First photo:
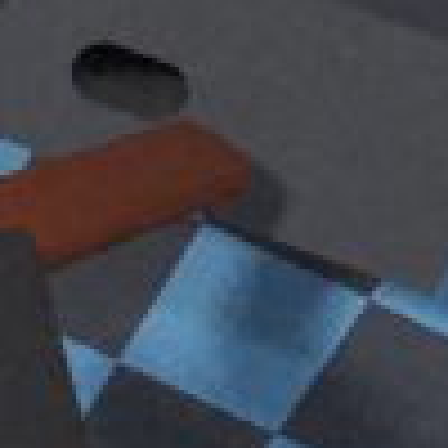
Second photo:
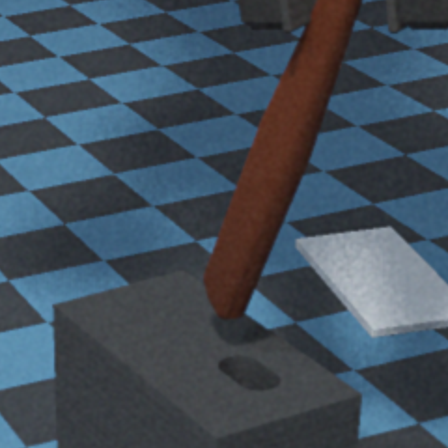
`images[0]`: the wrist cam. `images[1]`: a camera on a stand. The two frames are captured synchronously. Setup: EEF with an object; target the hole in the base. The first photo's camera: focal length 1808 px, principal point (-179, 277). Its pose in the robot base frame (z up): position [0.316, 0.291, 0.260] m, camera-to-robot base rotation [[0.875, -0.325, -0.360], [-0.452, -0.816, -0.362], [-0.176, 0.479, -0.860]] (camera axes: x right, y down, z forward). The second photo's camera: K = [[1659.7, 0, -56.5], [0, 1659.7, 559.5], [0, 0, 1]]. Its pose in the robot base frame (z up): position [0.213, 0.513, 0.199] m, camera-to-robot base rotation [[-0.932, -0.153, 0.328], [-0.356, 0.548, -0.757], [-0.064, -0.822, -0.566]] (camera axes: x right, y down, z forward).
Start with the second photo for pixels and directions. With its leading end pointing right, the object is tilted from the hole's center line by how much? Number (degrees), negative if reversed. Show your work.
Leading end at (220, 304)
50 mm back along its center line: (283, 144)
If it were straight, that would be at (227, 72)
The difference has a component of 58.2 px right
At about 5.32 px/mm, that's 58.2 / 5.32 = 10.9 mm
Its rear end leans asin(10.9 / 50) = 13° that way, so its leading end points left
Answer: -13
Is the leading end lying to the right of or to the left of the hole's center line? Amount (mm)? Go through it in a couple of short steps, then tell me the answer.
Leading end at (220, 304), hole at (249, 372)
Gap along the axis ≈ 10.0 mm
Pushed straight in, it lands at (218, 346)
Its miss has a component of 31.5 px left
Scale that way ≈ 4.76 px/mm
Offset = 31.5 / 4.76 = 6.6 mm
Answer: 6.6 mm left
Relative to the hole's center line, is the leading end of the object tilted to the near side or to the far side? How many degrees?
26 degrees to the far side
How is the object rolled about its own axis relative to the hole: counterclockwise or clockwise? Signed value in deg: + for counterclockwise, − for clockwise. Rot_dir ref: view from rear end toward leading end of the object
-3
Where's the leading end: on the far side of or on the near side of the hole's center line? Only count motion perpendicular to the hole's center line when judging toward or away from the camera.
far side
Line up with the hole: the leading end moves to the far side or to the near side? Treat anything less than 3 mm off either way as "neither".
near side
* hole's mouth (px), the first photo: (129, 82)
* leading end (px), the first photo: (220, 153)
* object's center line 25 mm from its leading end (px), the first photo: (133, 184)
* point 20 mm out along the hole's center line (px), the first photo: (125, 143)
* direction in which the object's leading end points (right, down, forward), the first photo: [0.59, -0.20, 0.78]
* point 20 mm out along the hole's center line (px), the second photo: (253, 285)
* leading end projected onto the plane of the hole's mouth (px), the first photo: (219, 122)
